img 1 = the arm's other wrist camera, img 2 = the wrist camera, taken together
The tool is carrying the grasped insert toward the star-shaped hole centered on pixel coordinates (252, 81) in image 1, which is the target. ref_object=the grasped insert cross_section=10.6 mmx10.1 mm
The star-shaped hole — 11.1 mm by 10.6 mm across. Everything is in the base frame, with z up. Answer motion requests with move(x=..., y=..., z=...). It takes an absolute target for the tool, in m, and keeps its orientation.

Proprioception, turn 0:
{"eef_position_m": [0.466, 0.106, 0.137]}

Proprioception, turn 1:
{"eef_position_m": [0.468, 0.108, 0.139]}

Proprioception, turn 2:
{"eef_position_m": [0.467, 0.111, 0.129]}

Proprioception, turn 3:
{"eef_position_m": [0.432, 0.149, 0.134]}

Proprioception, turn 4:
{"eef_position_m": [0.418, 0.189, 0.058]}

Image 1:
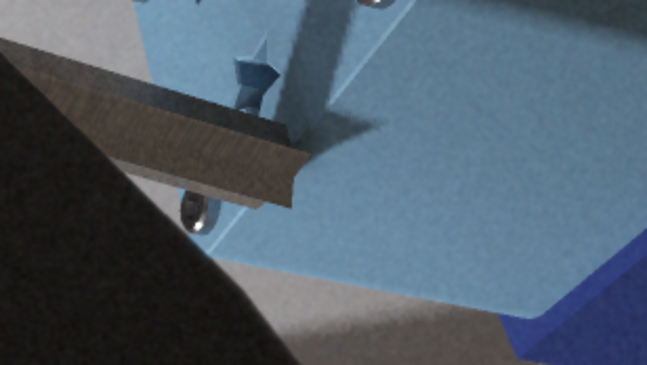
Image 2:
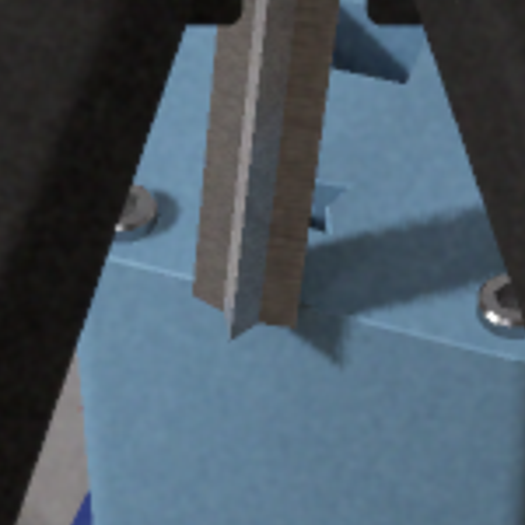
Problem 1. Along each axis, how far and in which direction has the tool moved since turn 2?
[-0.049, 0.078, -0.071]
